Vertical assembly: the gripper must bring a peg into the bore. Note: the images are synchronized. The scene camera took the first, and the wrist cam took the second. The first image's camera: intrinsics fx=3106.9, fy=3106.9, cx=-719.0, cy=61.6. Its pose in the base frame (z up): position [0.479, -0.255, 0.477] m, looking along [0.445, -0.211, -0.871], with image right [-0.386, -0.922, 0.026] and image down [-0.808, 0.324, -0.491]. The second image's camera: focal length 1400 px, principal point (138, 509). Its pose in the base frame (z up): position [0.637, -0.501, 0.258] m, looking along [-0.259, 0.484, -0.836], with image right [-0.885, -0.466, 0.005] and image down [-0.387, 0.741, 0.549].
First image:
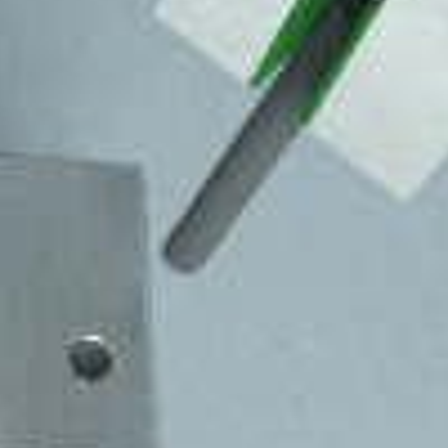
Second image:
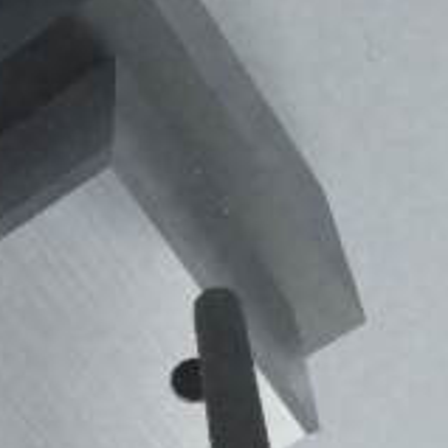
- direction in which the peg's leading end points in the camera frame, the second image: [-0.02, -0.55, 0.84]
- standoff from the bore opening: 10 mm
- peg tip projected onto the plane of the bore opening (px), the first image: (161, 289)
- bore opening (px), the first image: (90, 359)
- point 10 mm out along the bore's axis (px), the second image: (198, 418)
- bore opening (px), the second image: (194, 380)
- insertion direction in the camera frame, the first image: [-0.03, 0.49, 0.87]
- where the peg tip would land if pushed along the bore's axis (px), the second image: (212, 272)

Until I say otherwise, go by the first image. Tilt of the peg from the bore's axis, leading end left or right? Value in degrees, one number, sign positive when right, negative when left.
-1
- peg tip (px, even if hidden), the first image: (182, 256)
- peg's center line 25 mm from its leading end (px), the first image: (240, 171)
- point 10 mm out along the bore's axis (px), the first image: (109, 327)
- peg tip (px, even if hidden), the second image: (217, 307)

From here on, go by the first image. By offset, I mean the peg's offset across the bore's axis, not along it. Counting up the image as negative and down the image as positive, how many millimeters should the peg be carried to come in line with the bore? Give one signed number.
+10 mm

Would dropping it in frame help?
Yes
